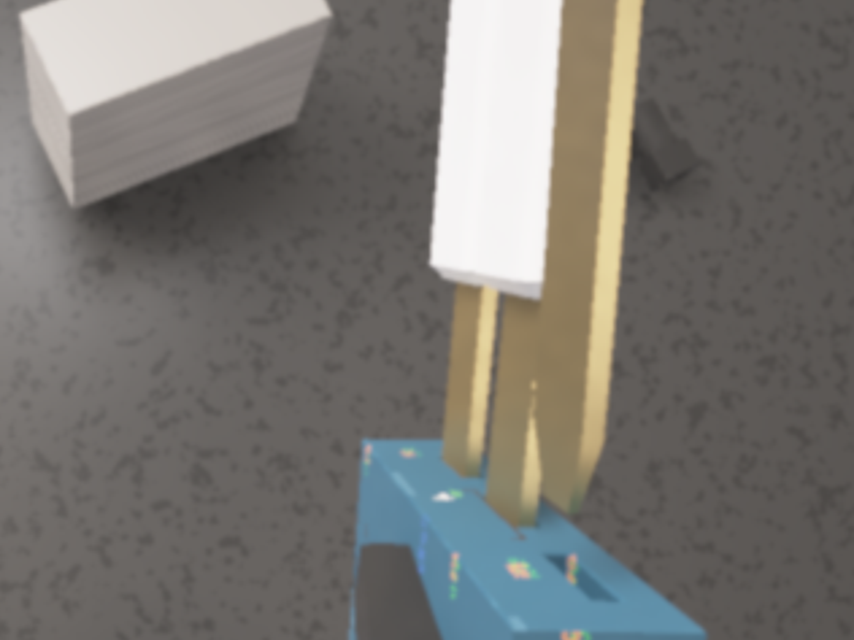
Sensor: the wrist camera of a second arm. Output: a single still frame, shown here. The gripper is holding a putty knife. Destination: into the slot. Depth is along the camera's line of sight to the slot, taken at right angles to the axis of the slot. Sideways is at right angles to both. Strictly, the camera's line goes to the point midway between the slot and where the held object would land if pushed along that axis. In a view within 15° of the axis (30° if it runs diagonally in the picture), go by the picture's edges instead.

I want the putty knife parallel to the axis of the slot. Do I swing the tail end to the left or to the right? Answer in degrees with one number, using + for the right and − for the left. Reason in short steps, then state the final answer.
Tip at [559, 503]
30 mm back along its center line: [582, 201]
If it were straight, that would be at [596, 201]
The difference has a component of 13.1 px to the left
At about 11.13 px/mm, that's 13.1 / 11.13 = 1.2 mm
Its tail end leans asin(1.2 / 30) = 2° that way, so its tip points to the right
=> 2
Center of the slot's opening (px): [579, 574]
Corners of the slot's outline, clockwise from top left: [541, 551], [567, 551], [623, 600], [593, 600]
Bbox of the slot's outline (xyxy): [541, 551, 623, 600]
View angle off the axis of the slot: 73°
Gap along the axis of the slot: 7.7 mm
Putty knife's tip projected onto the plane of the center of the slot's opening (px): [551, 574]
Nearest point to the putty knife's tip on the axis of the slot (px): [588, 503]
